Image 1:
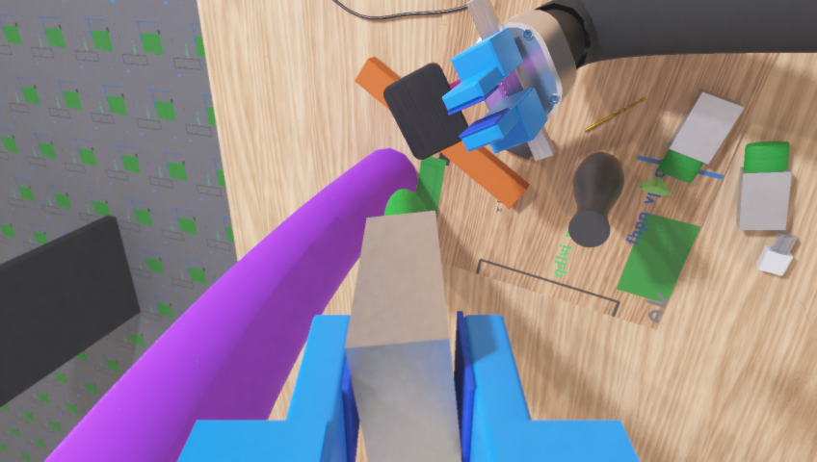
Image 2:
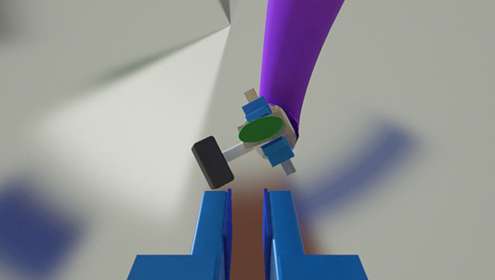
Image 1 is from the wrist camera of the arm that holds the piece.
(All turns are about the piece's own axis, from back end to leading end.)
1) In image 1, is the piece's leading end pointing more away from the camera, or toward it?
Away
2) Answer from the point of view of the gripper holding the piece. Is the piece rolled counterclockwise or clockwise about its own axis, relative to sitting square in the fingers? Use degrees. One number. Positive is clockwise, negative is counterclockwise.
-7
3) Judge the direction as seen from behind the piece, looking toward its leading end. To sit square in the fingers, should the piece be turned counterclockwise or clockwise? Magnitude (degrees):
7 degrees clockwise
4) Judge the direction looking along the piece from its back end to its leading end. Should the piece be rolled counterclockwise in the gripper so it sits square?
No
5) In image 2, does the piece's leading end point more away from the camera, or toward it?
Toward
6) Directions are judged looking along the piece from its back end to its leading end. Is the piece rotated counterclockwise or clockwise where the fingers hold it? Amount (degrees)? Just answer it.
7 degrees counterclockwise
